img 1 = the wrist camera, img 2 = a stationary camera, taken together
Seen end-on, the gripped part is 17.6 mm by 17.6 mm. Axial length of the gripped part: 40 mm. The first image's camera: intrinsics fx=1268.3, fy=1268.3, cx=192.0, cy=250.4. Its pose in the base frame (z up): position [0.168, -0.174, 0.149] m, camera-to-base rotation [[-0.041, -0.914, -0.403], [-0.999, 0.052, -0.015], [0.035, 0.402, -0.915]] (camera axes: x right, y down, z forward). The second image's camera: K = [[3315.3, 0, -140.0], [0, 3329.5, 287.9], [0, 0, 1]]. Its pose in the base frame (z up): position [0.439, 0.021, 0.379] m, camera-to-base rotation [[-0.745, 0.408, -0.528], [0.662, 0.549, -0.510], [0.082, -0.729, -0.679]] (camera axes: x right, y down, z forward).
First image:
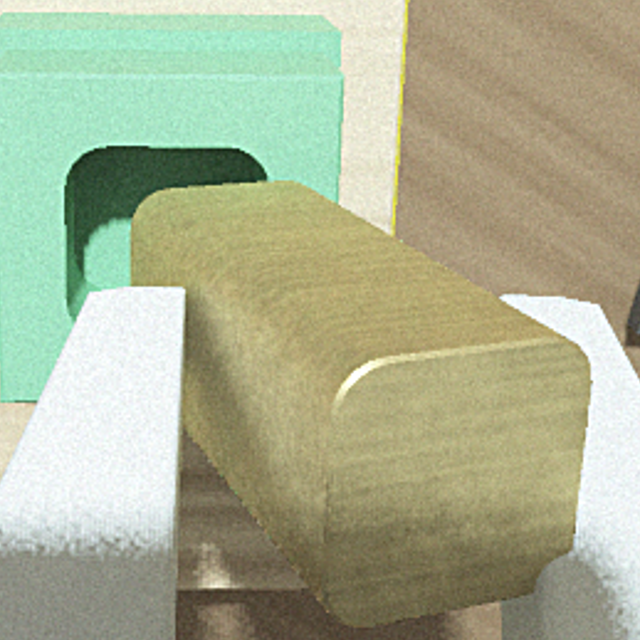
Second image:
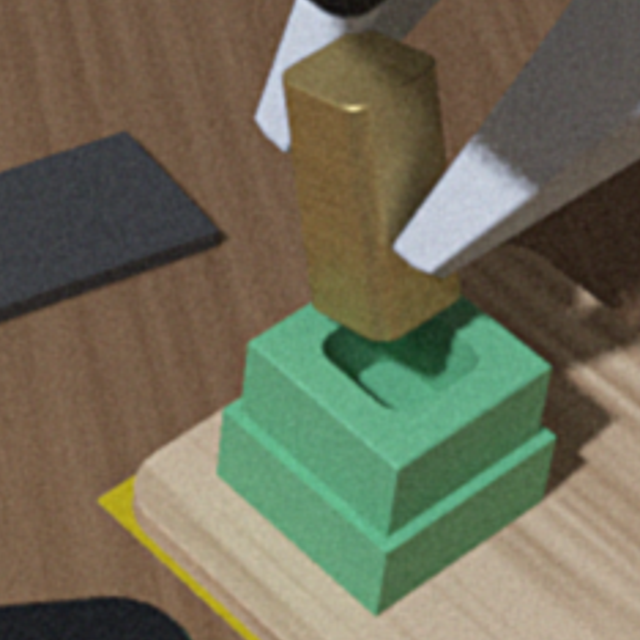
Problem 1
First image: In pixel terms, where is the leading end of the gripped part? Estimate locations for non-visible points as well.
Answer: (224, 280)
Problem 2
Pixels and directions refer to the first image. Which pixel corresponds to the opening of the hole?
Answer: (166, 245)
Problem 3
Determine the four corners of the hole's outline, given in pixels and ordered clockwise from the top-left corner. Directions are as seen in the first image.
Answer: (63, 145), (271, 147), (264, 340), (66, 341)
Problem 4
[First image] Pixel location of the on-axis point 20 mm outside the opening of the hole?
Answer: (171, 318)
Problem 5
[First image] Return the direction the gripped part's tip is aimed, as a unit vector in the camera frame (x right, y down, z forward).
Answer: [-0.33, -0.28, 0.90]
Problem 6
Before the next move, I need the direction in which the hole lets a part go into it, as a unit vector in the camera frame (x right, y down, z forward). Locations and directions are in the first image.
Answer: [-0.04, -0.29, 0.96]
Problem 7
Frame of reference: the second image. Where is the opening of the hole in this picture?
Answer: (399, 352)
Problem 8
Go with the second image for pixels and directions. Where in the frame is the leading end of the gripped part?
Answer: (386, 299)
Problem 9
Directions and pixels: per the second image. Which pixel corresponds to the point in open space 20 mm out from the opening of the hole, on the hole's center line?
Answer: (414, 261)
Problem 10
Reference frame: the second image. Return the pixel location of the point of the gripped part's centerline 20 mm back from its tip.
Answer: (372, 186)
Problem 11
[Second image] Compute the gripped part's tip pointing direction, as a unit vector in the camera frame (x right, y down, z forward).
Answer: [0.19, 0.82, 0.54]
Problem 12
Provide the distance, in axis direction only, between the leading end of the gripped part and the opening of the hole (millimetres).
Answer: 6.7
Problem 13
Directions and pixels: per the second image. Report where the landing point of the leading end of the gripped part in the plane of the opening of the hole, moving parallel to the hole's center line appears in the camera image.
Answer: (381, 329)
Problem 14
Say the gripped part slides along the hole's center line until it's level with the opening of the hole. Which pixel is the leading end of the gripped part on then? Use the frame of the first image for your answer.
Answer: (220, 257)
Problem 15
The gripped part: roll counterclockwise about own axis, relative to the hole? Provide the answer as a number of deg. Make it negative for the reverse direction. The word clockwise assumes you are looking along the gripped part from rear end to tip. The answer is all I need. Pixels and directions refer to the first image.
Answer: 0
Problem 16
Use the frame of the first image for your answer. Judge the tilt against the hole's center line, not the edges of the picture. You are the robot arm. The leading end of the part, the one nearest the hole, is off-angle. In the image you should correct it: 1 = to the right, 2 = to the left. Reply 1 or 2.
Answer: 1
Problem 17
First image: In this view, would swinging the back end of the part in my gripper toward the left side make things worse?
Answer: No
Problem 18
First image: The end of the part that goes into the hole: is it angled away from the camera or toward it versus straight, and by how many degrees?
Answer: Toward the camera, 3°
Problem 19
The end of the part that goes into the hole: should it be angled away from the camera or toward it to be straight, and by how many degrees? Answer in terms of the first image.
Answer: Away from the camera, 3°
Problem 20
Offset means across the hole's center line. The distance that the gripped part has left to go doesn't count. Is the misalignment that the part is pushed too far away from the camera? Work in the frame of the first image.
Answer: Yes
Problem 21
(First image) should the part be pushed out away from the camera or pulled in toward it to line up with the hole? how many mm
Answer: pulled in toward the camera, 1.8 mm
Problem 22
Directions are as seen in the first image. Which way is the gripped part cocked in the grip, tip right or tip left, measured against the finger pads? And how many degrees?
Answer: 21 degrees left
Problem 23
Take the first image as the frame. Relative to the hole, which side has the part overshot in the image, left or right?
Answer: Right
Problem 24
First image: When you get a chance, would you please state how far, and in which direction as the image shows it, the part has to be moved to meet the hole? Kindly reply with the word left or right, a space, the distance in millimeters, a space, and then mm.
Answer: left 4.8 mm
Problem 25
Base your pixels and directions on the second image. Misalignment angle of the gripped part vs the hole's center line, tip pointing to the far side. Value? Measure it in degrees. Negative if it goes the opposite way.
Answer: -11
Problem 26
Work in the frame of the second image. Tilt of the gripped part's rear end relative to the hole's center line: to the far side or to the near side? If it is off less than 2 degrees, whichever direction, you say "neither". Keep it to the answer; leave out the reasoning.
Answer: Far side
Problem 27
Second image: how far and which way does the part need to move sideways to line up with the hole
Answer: 3.2 mm right
